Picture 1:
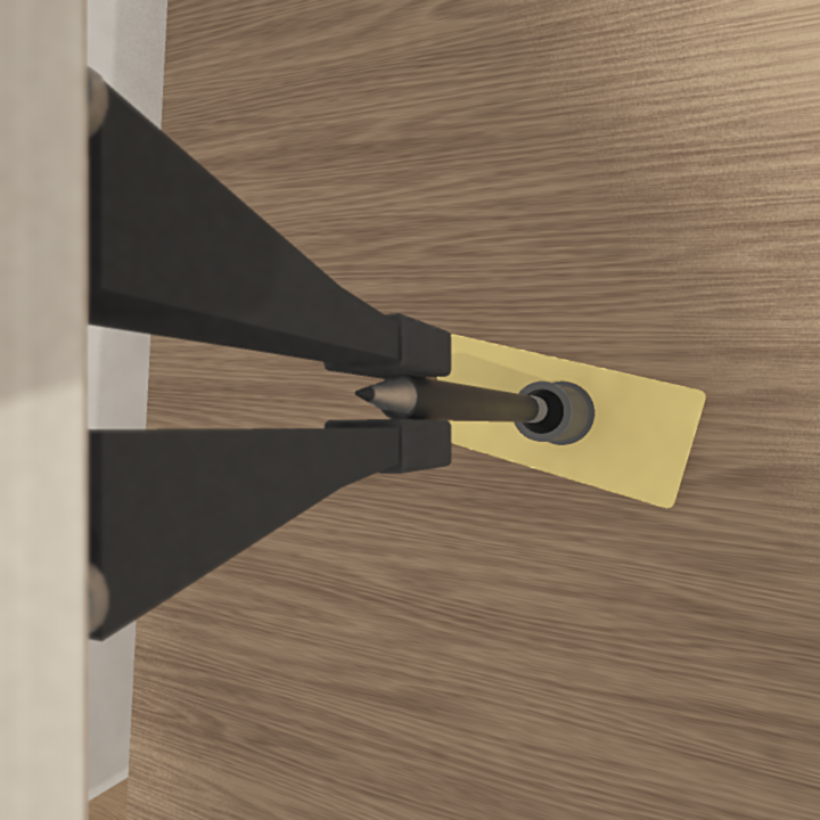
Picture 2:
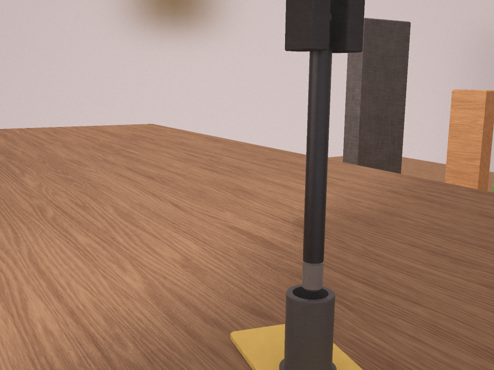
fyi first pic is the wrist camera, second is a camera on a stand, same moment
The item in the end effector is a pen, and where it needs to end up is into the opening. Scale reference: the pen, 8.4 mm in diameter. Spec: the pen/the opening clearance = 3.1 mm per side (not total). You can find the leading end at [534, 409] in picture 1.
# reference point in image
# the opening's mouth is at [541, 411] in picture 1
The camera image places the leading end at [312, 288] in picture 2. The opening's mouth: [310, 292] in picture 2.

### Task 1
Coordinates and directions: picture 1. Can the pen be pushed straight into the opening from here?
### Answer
Yes. It's lined up and straight, so slide it straight in.
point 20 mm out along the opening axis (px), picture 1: [526, 410]
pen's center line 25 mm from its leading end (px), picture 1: [514, 407]
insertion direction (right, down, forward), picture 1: [0.42, 0.00, 0.91]
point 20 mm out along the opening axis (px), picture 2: [312, 245]
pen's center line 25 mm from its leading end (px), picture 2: [314, 228]
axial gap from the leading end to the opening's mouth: 2.3 mm
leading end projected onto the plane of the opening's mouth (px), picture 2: [311, 294]
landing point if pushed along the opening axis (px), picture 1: [536, 409]
